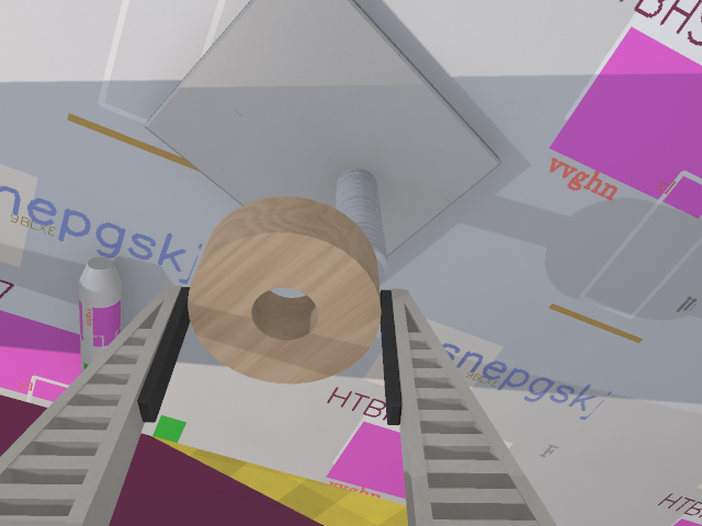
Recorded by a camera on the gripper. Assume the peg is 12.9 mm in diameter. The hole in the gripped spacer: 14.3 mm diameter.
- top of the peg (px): (362, 272)
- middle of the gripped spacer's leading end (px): (290, 273)
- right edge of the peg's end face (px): (383, 272)
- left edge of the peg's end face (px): (341, 272)
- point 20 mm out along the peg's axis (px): (366, 323)
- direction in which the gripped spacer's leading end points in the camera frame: [0.00, -0.56, 0.83]
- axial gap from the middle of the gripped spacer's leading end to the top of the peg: 5 mm
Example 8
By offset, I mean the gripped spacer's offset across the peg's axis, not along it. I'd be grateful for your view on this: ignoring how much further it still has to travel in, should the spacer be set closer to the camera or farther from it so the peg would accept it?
farther
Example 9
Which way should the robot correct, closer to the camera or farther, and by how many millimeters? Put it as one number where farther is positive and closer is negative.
+3 mm
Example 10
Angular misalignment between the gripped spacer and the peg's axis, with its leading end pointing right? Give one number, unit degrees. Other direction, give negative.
1
